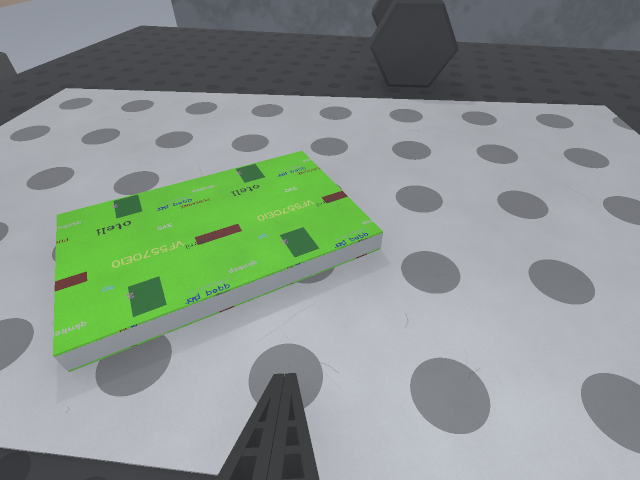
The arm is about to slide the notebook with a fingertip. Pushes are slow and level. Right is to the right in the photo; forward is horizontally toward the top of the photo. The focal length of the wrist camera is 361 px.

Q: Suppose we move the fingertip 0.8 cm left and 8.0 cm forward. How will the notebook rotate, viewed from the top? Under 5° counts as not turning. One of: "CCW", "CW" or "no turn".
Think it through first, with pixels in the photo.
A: The push goes from (285, 389) to (280, 229).
In the photo, it goes mostly up.
The center of mass is at (216, 231).
The push's line passes right of the center of mass.
Pushing up, right of the center of mass, turns it counterclockwise.
Answer: CCW
